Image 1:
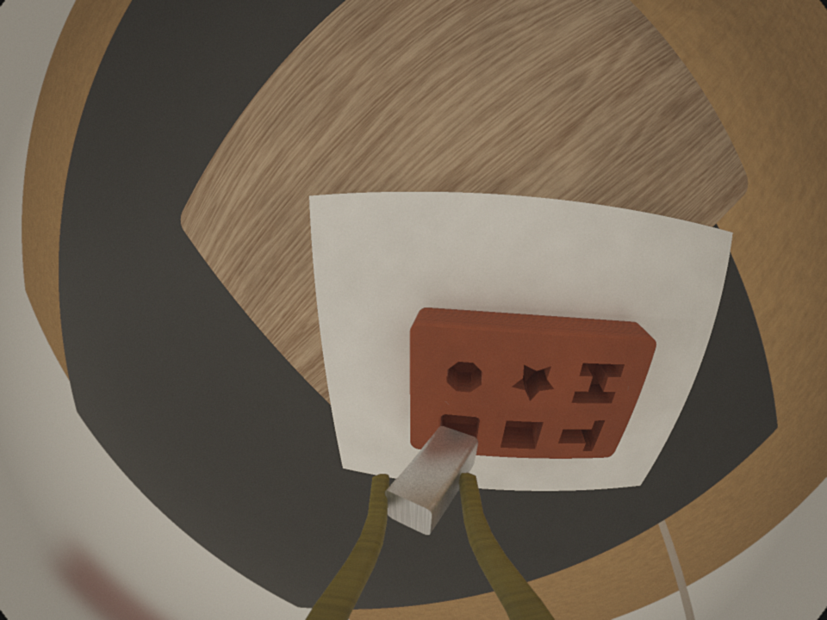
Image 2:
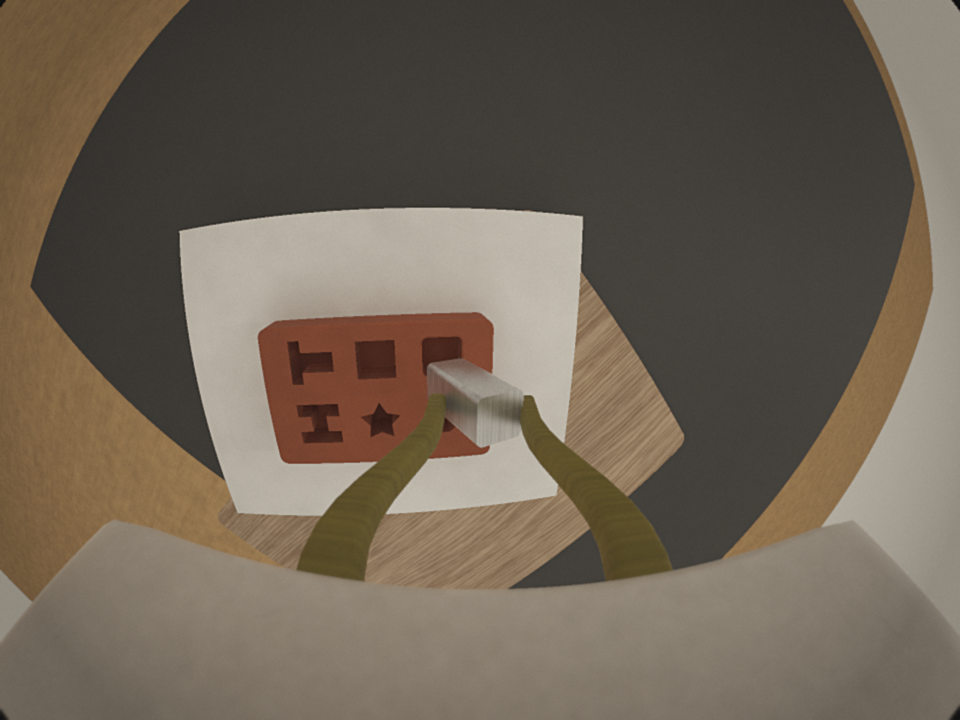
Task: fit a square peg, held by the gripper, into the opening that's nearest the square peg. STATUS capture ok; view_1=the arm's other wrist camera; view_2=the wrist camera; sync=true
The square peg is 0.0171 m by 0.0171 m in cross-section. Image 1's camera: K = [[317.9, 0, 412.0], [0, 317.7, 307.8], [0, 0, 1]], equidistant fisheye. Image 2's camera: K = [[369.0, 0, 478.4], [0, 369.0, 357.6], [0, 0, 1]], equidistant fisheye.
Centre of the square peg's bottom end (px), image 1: (456, 446)
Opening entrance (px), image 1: (458, 431)
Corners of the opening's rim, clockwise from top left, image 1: (440, 414), (480, 418), (475, 446), (438, 442)
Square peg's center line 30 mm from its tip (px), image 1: (419, 499)
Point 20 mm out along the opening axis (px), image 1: (454, 463)
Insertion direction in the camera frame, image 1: [0.19, -0.34, 0.92]
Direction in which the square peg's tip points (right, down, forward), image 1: [0.51, -0.30, 0.80]
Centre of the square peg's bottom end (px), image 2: (447, 381)
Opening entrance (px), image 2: (442, 357)
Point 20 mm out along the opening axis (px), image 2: (447, 372)
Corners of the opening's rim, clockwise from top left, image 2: (421, 338), (462, 336), (462, 375), (422, 377)
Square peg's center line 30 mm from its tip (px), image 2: (488, 409)
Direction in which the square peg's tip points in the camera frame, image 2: [-0.52, -0.26, 0.82]
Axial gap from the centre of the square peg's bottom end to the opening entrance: 15.3 mm
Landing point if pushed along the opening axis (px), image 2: (443, 368)
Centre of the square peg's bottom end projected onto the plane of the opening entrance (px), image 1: (459, 422)
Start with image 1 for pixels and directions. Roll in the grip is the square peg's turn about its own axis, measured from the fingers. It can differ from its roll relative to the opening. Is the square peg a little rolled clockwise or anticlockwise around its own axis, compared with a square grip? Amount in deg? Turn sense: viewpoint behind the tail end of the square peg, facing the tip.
0°
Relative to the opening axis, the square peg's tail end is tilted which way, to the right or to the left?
Left
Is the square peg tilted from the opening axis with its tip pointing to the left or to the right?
Right
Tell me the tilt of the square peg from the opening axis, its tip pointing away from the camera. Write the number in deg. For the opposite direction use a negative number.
0
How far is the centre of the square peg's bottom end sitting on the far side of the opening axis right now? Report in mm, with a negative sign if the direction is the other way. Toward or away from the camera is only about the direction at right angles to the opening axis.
-5.2
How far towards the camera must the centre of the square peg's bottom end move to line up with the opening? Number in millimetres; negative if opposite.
-5.2
